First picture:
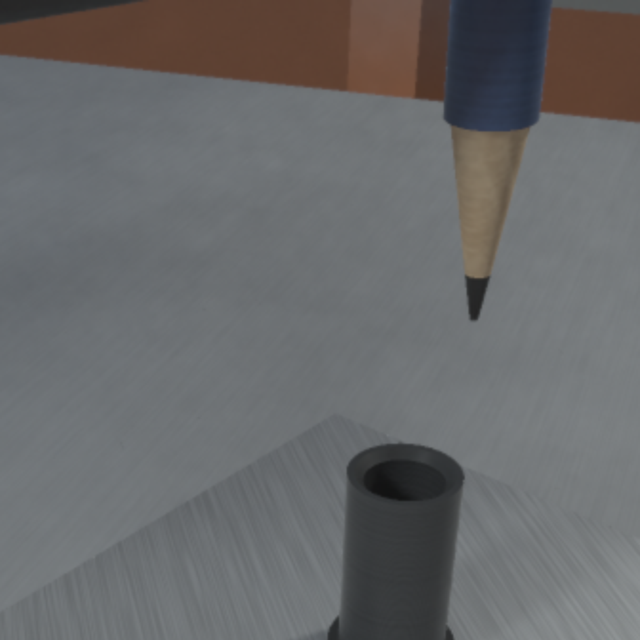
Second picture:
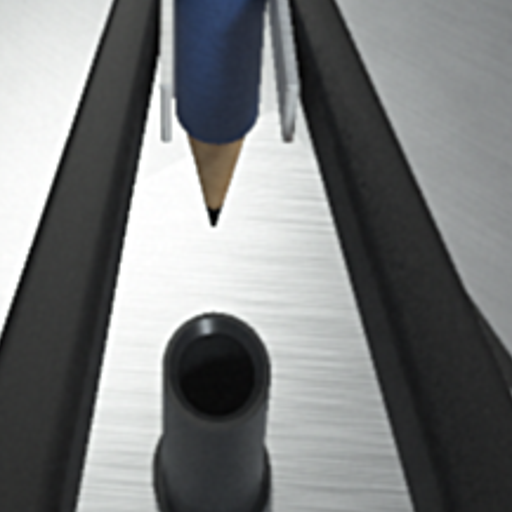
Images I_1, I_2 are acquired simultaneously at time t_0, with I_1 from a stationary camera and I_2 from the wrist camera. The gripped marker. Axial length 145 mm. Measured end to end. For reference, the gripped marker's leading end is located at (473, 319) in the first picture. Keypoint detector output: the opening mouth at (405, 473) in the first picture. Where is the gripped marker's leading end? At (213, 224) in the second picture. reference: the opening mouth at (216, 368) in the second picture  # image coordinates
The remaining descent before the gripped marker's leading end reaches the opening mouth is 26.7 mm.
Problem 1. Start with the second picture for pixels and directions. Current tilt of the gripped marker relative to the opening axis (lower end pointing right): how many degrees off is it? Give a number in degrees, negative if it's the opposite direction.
0
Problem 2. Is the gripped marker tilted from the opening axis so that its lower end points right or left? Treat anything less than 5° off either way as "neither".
neither
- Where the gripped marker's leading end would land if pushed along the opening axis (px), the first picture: (457, 461)
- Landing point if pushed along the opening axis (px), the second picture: (210, 311)
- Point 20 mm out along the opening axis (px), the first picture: (414, 367)
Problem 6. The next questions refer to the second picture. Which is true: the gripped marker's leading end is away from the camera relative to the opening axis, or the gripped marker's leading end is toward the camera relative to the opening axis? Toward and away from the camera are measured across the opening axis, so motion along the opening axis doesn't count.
Away
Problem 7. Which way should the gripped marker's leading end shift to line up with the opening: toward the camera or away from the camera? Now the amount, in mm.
10.0 mm toward
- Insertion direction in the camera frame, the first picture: [0.00, 0.80, 0.60]
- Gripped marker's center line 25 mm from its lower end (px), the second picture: (216, 133)
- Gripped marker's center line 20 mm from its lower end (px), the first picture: (484, 196)
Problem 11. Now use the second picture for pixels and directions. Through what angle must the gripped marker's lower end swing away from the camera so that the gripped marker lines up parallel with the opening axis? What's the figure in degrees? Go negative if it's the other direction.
-2
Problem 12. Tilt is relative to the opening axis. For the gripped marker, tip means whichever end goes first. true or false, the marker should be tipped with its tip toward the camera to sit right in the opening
true
